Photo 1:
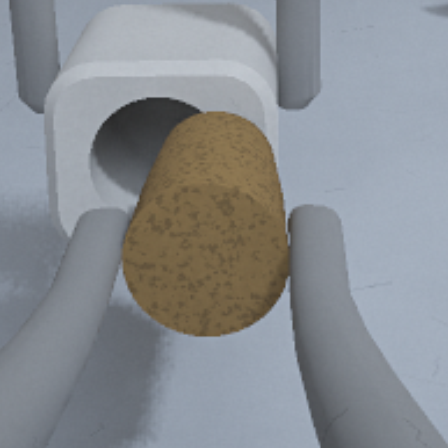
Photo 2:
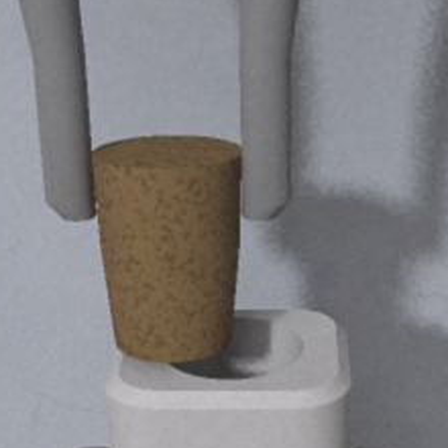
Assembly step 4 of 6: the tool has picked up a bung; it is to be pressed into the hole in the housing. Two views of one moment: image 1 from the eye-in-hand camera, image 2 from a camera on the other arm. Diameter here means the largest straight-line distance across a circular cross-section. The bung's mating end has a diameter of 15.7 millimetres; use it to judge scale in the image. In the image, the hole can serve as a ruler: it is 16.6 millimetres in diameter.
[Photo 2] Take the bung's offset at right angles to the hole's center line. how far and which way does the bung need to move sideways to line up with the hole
7 mm right
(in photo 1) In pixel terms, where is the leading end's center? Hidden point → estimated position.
(217, 165)
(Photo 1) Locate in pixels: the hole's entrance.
(159, 164)
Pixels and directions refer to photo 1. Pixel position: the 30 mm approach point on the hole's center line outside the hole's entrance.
(128, 286)
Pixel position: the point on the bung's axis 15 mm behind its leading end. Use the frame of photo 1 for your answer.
(209, 226)
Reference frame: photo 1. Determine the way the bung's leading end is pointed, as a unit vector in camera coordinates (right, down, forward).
[0.01, -0.23, 0.97]
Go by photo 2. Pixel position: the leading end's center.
(173, 338)
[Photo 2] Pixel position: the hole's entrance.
(232, 346)
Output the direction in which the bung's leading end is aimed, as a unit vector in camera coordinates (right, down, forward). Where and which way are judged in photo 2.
[0.00, 0.96, 0.28]
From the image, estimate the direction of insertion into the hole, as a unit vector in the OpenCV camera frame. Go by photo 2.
[0.00, 0.95, 0.32]
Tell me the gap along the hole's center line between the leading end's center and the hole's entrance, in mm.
1 mm
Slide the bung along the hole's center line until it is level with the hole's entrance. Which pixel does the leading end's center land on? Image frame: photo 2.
(174, 347)
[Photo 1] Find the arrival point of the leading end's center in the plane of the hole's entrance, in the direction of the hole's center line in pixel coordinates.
(217, 161)
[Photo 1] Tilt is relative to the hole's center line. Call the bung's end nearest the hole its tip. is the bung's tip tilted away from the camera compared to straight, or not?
no
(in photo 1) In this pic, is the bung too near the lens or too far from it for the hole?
Too near
